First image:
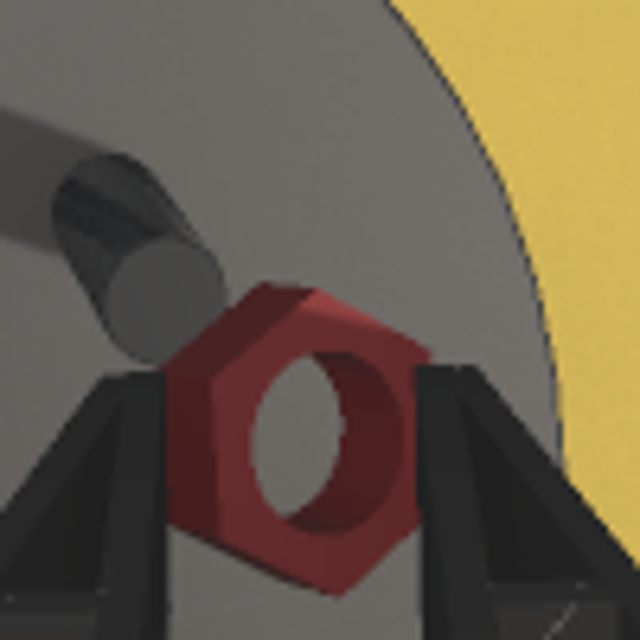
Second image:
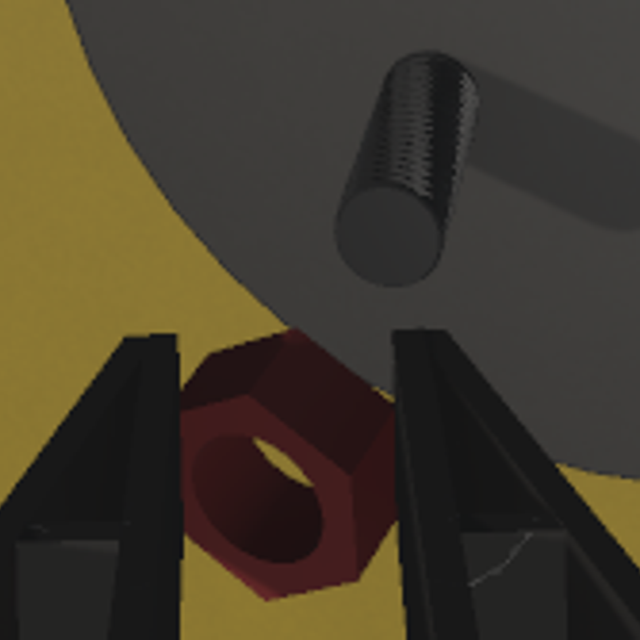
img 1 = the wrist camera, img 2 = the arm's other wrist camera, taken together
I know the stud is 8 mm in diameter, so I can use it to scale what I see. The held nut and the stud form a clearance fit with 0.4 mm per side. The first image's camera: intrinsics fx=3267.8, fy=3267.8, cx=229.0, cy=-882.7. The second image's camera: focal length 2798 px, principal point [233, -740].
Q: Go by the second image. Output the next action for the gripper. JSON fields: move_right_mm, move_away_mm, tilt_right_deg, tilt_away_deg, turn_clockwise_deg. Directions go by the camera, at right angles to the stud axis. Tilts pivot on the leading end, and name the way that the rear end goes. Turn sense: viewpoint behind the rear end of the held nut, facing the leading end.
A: {"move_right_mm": 1.3, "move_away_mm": -0.2, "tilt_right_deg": 13, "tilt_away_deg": -14, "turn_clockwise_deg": 0}

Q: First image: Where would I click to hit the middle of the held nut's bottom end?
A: [267, 429]

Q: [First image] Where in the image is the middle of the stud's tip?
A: [165, 302]

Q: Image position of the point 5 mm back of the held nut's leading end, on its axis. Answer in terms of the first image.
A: [312, 438]

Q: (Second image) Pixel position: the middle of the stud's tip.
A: [387, 237]

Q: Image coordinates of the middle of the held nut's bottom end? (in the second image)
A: [307, 426]

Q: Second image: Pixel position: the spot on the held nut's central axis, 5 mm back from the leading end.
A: [270, 479]

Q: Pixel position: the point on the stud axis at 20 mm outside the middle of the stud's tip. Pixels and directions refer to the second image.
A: [341, 386]

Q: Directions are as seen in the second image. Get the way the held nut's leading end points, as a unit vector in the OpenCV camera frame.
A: [0.46, -0.28, 0.84]

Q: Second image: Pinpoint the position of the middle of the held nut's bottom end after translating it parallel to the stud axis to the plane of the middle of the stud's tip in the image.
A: [369, 234]

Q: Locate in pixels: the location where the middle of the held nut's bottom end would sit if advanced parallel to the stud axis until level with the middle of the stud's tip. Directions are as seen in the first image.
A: [186, 303]

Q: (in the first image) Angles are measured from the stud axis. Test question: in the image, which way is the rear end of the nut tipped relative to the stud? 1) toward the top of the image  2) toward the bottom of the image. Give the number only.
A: 1

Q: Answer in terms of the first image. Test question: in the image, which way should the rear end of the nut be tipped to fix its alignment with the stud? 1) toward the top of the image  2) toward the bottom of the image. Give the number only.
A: 2
